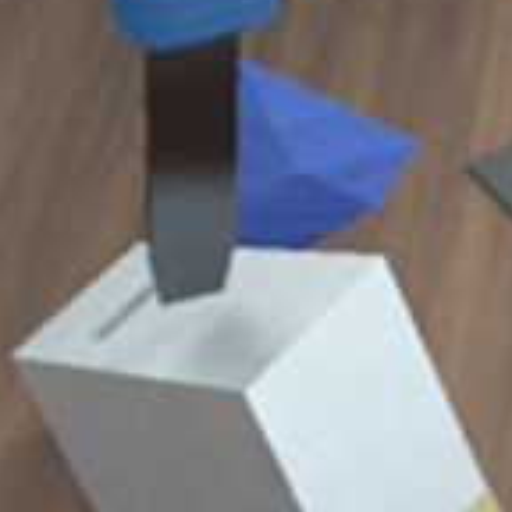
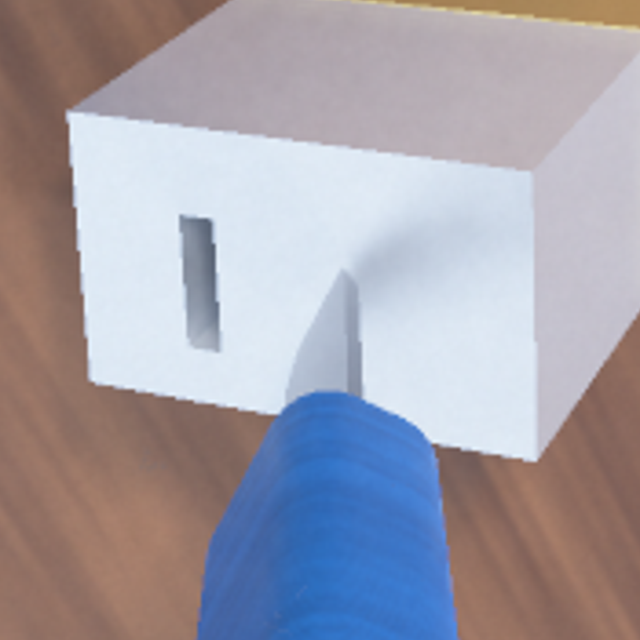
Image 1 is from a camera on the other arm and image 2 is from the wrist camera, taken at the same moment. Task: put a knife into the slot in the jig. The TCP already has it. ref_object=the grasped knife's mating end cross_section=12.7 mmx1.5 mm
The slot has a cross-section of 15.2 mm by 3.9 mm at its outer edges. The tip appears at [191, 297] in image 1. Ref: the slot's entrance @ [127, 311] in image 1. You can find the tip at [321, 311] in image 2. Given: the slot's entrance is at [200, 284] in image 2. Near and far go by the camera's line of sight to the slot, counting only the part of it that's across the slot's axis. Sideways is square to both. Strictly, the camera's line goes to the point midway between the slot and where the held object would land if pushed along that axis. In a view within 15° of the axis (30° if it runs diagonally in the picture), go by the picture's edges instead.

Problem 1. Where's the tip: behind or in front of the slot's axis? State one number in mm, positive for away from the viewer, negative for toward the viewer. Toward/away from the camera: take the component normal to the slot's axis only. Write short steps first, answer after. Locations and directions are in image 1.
Image 1: tip at [191, 297], slot at [127, 311]
Image 2: tip at [321, 311], slot at [200, 284]
Let g be the gap along the axis, d the offset away from image 1's camera, and s the offset to the right in image 1
s ≈ 9.4 mm
In image 1 it looks -2.3 mm out along the axis: 0.91 g + 0.42 d - 0.01 s = -2.3
In image 2 it looks 10.1 mm across the axis (down is positive): -0.98 d - 0.17 s = 10.1
Solving: g = 3.1 mm, d = -11.9 mm
=> -11.9

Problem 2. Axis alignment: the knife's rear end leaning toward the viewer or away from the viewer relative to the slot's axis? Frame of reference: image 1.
toward

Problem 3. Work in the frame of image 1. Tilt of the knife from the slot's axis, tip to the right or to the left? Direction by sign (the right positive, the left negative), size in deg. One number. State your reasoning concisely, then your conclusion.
Tip at [191, 297]
30 mm back along its center line: [191, 124]
If it were straight, that would be at [105, 122]
The difference has a component of 74.5 px to the right
At about 7.4 px/mm, that's 74.5 / 7.4 = 10.1 mm
Its rear end leans asin(10.1 / 30) = 20° that way, so its tip points to the left
=> -20

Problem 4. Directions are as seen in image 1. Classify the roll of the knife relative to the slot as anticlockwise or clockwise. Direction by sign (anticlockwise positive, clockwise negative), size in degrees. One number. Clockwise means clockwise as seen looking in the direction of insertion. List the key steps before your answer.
Across its tip, its midline runs from [159, 305] to [223, 289]
Matched to the slot, that would run from [169, 314] to [213, 281]
So it's rolled about 28° clockwise
=> -28
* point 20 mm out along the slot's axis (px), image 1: [71, 202]
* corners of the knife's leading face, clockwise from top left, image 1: [158, 304], [222, 288], [224, 291], [160, 307]
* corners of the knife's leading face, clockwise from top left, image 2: [341, 267], [347, 270], [303, 354], [296, 351]
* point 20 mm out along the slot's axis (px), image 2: [103, 371]
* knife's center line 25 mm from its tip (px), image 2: [321, 407]
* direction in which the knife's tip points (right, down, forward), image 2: [-0.05, -0.21, 0.98]
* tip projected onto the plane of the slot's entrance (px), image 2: [334, 298]
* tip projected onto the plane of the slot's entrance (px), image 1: [200, 315]
